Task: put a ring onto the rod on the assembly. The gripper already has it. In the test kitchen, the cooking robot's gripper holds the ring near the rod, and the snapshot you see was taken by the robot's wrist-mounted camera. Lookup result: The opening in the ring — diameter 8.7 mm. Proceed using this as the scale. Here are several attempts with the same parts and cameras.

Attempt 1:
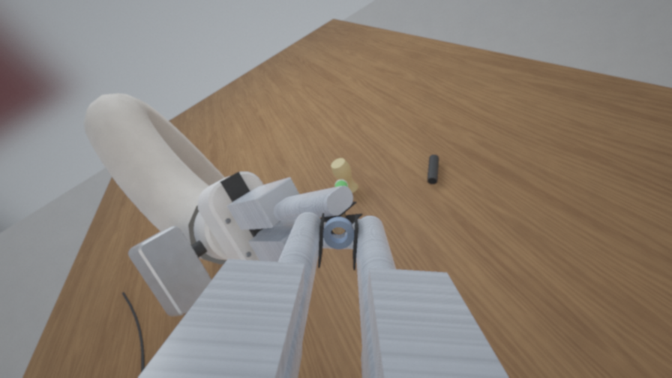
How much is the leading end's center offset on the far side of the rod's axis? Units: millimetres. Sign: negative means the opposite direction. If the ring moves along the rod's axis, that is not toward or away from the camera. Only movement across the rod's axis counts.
-4
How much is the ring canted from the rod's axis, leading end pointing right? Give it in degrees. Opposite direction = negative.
0
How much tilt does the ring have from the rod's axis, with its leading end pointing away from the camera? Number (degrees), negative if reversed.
0
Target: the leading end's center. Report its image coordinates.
[338, 230]
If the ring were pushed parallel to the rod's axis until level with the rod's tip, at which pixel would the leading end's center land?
[339, 222]
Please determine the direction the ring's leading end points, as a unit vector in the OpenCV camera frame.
[0.03, -0.26, 0.96]

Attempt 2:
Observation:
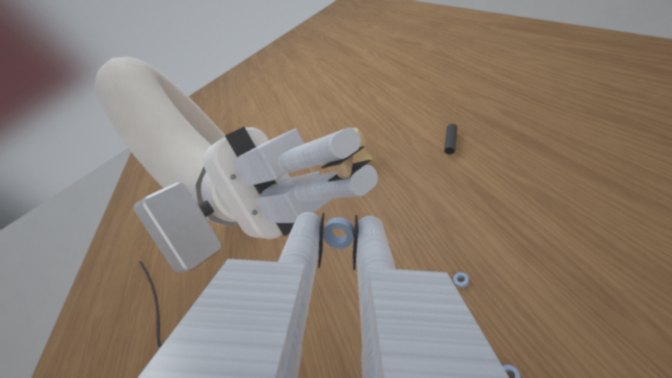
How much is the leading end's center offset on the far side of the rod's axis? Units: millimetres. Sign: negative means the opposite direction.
28
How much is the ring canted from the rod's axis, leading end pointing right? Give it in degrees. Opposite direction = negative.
5
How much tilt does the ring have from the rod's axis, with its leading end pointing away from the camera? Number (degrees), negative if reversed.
-7
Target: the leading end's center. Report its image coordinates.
[340, 230]
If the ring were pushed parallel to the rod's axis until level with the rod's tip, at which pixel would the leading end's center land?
[341, 223]
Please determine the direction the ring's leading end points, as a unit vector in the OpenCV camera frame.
[0.19, -0.41, 0.89]

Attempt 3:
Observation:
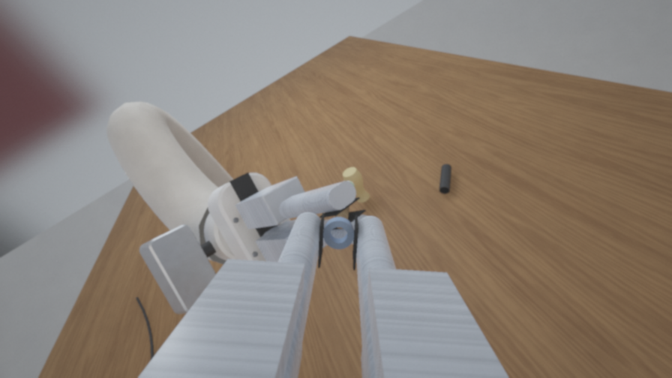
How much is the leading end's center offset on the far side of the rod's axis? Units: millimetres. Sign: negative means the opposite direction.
0
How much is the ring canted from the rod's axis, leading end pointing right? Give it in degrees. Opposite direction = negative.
-3
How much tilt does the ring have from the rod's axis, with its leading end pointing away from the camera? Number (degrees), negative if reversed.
-2
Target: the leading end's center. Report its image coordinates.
[338, 230]
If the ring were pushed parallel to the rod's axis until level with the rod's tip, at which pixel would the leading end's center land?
[340, 223]
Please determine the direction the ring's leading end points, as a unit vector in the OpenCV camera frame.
[0.03, -0.26, 0.96]

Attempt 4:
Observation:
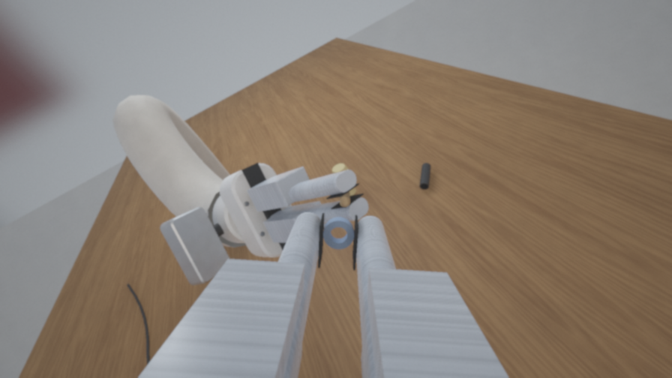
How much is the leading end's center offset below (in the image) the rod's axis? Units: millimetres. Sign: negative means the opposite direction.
-1
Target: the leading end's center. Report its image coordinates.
[338, 230]
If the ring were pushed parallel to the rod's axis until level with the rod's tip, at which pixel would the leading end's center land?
[340, 201]
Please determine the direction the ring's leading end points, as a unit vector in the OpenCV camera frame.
[0.03, -0.26, 0.96]

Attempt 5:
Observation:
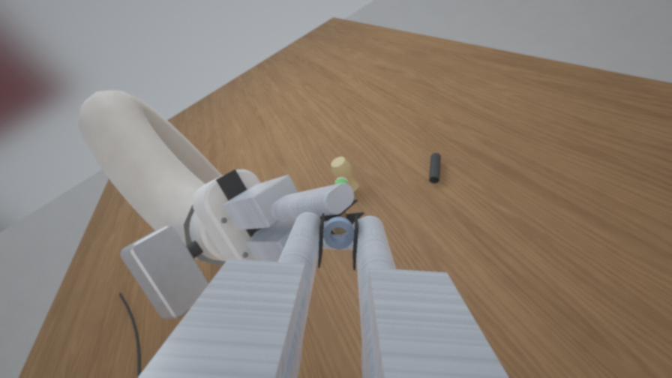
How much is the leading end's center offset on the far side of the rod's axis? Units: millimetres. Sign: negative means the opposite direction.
0
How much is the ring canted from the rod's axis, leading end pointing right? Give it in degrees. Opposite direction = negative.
0
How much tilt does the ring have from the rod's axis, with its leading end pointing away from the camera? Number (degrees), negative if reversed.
0
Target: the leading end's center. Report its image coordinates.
[338, 230]
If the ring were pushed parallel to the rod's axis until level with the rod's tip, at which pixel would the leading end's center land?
[338, 229]
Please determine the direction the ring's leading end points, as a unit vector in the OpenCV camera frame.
[0.03, -0.26, 0.96]

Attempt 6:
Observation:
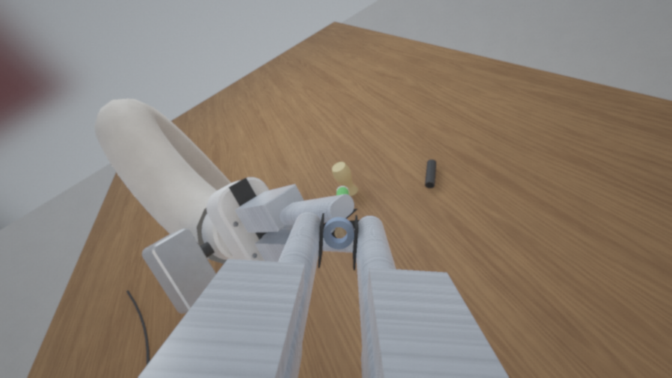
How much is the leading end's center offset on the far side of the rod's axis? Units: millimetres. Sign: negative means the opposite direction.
-13
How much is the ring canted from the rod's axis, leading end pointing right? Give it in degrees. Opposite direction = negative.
0
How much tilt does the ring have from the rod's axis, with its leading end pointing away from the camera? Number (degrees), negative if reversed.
0
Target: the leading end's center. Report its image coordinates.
[338, 230]
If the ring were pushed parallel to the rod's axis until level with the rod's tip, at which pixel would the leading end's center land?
[339, 213]
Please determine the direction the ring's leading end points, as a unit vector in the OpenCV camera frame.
[0.03, -0.26, 0.96]
